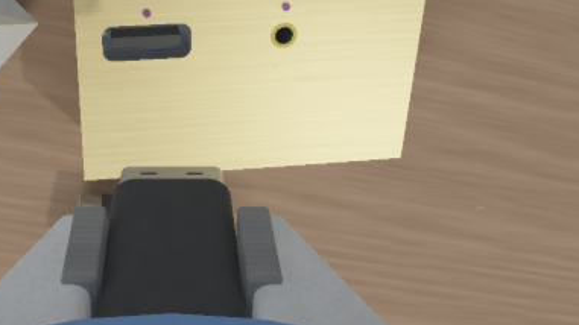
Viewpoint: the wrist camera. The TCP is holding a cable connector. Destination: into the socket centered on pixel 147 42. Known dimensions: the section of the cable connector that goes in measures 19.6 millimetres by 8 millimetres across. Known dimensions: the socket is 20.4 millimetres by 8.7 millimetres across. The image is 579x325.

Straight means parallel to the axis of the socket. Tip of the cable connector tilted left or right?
Right
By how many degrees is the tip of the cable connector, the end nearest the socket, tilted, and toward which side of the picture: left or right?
7° to the right
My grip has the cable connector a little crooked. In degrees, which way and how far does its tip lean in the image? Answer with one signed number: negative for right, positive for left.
-7°
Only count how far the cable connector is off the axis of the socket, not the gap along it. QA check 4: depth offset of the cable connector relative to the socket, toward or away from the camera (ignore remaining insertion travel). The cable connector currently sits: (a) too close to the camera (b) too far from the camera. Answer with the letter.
b
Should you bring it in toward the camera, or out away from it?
In toward the camera
